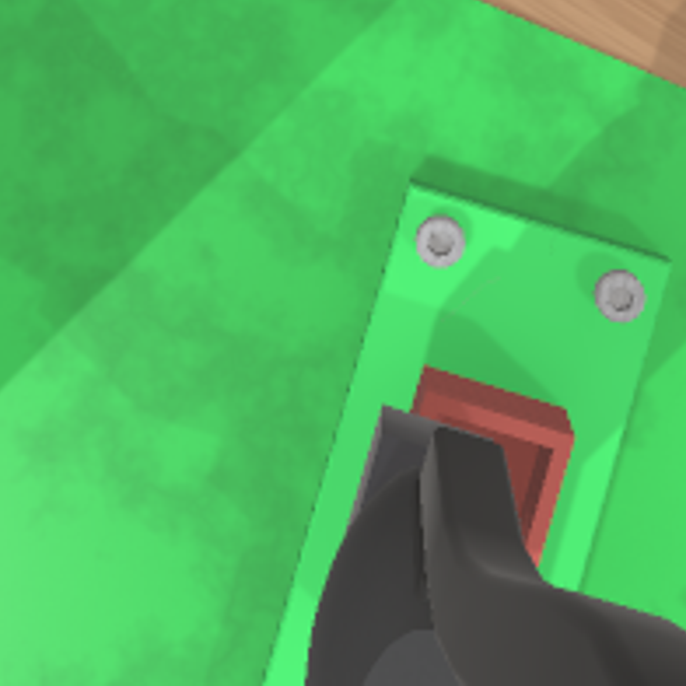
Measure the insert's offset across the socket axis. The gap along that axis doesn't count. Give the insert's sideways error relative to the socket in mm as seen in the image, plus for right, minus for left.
-7 mm
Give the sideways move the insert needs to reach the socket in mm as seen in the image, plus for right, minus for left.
+7 mm
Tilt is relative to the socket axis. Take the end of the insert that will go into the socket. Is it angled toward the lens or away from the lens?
Away from the lens
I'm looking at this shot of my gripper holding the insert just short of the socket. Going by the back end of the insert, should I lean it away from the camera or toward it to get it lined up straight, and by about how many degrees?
Away from the camera, 2°
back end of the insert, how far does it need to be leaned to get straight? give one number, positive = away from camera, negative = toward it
+2°
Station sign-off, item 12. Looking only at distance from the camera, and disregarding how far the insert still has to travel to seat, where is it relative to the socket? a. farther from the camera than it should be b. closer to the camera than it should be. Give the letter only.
b
